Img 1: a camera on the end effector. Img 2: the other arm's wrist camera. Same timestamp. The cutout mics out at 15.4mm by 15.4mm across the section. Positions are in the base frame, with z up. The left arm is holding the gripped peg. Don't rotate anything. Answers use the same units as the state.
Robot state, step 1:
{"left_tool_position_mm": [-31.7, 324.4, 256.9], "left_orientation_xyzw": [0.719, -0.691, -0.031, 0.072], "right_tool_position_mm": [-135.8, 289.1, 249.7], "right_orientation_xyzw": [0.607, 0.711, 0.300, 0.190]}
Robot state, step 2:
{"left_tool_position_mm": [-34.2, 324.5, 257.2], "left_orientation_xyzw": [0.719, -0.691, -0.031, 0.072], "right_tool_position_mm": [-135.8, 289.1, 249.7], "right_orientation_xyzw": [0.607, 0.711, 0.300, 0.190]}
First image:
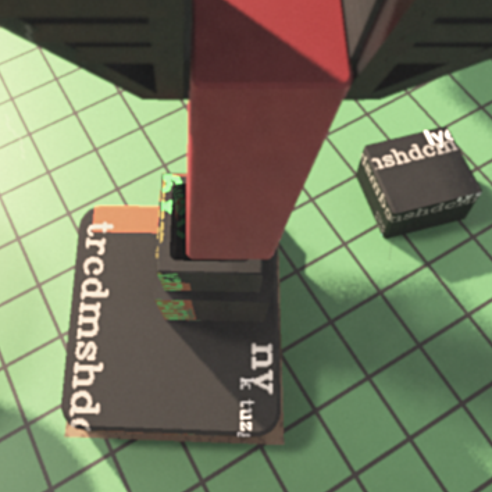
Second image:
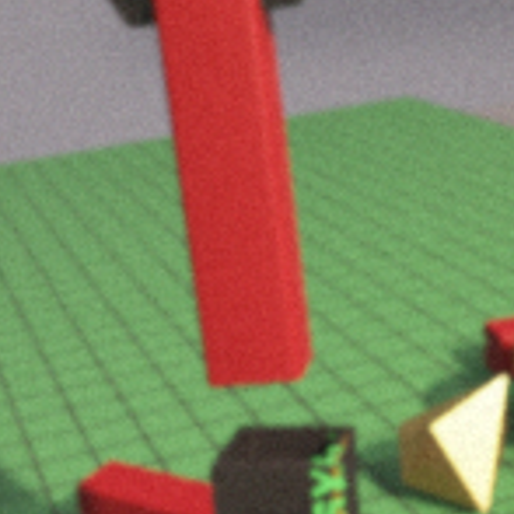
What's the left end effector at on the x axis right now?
-34.2
